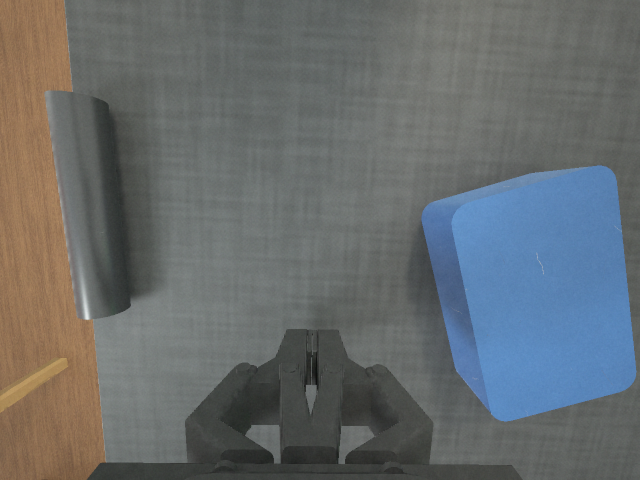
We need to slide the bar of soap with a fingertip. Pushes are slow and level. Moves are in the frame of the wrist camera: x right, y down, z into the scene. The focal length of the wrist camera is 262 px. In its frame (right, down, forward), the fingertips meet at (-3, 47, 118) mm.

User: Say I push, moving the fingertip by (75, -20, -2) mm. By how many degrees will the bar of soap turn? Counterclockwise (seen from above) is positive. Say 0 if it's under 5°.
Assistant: 0

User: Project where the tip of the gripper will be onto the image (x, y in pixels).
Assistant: (481, 300)

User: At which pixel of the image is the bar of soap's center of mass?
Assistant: (521, 291)

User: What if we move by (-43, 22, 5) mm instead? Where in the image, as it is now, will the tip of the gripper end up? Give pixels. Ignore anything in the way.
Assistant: (220, 387)

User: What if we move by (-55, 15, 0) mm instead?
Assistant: (190, 377)

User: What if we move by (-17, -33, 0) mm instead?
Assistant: (275, 270)
